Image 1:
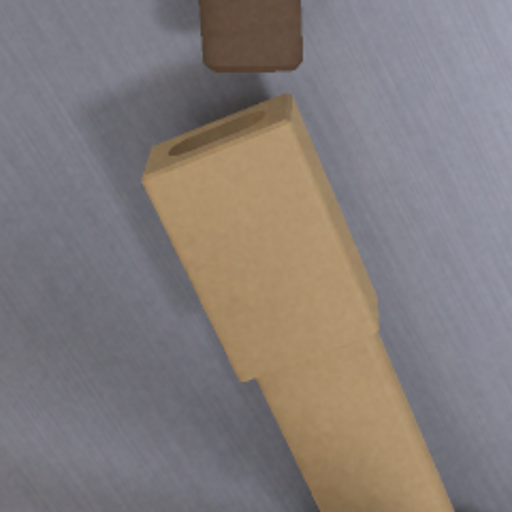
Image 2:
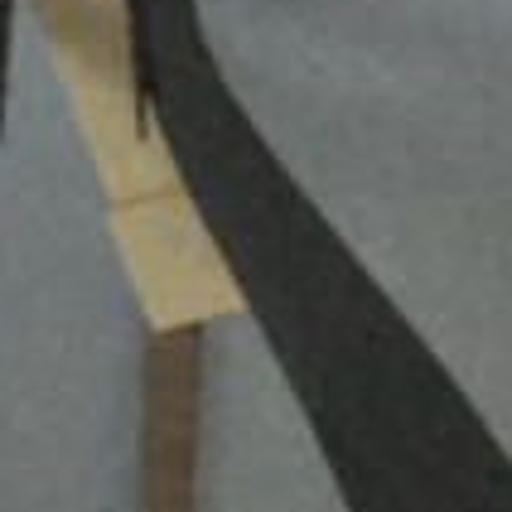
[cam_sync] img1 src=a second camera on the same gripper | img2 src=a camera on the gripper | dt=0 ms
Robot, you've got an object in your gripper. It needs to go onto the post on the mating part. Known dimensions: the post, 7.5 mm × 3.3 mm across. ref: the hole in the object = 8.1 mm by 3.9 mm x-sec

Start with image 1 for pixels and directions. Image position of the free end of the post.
(253, 69)
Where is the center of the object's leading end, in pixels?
(216, 133)
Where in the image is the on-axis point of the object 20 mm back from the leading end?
(318, 358)
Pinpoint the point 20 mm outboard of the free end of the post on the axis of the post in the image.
(266, 321)
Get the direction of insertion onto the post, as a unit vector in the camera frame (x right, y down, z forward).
[0.00, -0.86, -0.51]
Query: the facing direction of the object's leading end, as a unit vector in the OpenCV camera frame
[-0.35, -0.77, -0.53]
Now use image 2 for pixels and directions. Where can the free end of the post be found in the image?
(173, 322)
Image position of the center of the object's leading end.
(199, 302)
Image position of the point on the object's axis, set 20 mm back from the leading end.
(146, 169)
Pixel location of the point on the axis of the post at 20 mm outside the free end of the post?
(179, 189)
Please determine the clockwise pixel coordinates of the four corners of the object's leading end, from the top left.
(153, 296), (242, 271), (247, 308), (153, 334)
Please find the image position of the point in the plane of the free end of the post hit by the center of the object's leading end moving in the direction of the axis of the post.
(197, 330)
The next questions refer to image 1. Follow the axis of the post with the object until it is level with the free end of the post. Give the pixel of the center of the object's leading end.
(212, 73)
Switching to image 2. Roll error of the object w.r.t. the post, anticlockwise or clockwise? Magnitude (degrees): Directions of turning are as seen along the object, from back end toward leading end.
anticlockwise, 1°
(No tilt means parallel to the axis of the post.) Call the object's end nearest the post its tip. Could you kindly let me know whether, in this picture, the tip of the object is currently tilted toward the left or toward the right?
The tip is tilted toward the right.
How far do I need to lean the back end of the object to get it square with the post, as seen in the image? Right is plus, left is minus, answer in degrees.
21°
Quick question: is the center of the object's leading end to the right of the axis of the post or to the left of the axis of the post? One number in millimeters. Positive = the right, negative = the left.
+3.1
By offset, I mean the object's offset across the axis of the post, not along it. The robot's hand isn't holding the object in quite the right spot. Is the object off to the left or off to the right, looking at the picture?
It's off to the right.
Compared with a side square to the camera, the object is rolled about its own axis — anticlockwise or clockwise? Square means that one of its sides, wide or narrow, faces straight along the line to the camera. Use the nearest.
clockwise
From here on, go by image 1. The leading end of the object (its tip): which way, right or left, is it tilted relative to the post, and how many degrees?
Left, 21°
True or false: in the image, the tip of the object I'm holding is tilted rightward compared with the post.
False
